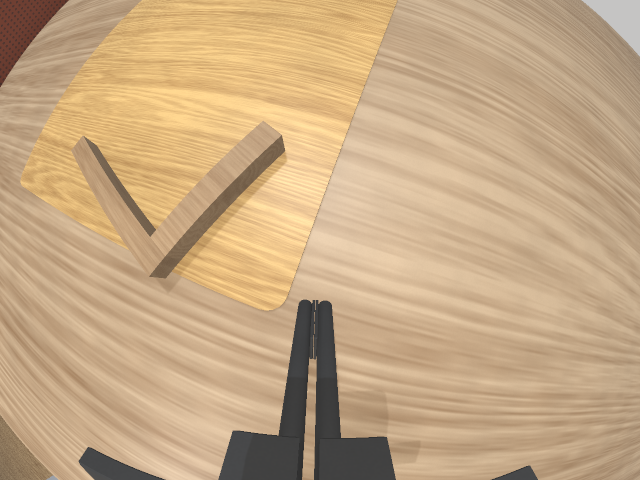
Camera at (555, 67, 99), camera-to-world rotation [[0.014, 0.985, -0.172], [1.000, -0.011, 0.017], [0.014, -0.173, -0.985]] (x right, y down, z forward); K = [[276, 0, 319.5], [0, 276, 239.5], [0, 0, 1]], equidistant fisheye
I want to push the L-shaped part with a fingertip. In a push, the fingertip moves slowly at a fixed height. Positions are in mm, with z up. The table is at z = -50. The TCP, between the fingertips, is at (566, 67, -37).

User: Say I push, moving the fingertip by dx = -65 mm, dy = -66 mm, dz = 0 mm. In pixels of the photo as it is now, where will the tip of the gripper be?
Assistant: (196, 187)

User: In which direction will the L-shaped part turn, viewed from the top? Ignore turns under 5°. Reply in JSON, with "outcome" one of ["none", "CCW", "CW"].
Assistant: {"outcome": "CCW"}
